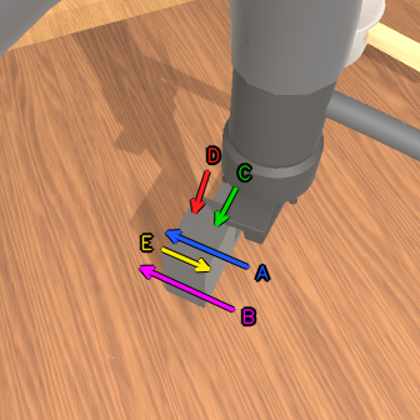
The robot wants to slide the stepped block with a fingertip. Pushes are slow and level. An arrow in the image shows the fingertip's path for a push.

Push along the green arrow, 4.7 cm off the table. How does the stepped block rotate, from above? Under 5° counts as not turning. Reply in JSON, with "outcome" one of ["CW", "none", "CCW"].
{"outcome": "none"}
